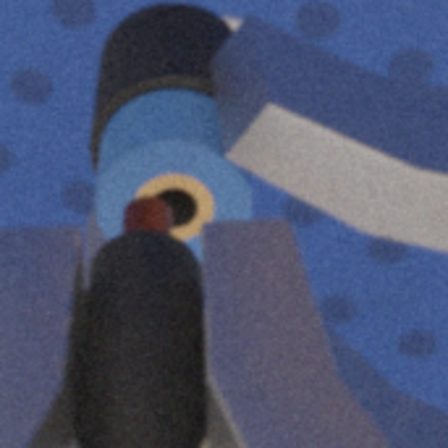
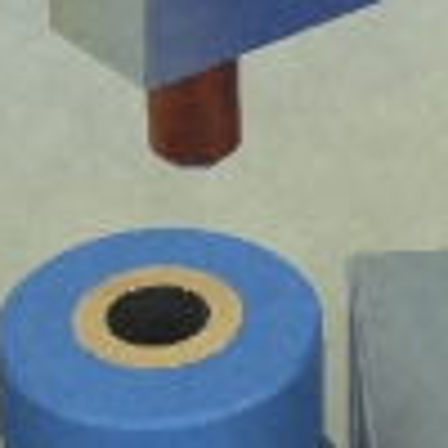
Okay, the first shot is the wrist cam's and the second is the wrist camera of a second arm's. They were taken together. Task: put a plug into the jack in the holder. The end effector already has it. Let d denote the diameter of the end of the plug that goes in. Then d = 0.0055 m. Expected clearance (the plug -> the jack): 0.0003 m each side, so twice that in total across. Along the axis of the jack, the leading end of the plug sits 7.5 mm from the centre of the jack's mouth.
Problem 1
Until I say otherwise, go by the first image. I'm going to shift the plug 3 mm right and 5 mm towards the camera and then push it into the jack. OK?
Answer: Not yet. That move goes the wrong way. Move the plug 3 mm right and 5 mm away from the camera. Then guide it straight in.
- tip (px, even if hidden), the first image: [147, 211]
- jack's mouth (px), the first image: [173, 208]
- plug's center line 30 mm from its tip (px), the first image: [140, 415]
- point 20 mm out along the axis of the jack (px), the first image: [174, 322]
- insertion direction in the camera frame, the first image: [-0.04, -0.41, 0.91]
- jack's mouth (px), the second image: [157, 315]
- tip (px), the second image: [196, 151]
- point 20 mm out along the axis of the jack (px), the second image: [139, 2]
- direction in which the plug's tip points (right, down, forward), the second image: [0.03, 0.93, 0.36]
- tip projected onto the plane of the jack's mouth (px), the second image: [201, 261]
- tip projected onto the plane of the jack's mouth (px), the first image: [148, 173]
